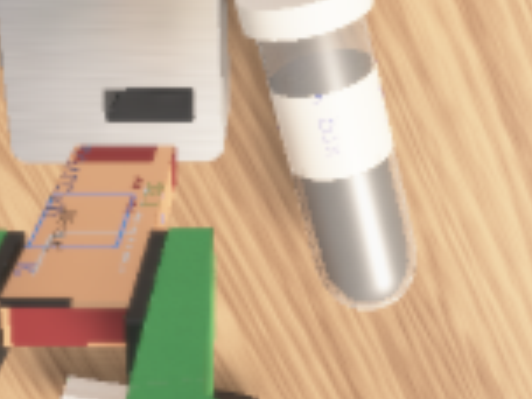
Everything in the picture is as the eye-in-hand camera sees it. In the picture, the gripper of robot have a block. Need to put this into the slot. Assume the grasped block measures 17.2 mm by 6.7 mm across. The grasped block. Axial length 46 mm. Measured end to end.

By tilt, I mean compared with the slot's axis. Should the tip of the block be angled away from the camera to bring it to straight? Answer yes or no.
no
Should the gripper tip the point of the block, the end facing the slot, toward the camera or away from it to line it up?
Toward the camera
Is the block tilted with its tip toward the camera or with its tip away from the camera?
It's tilted 2° with its tip away from the camera.
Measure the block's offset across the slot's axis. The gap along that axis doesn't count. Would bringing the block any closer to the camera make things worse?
Yes
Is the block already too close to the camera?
Yes
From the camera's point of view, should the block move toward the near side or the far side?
Toward the far side.
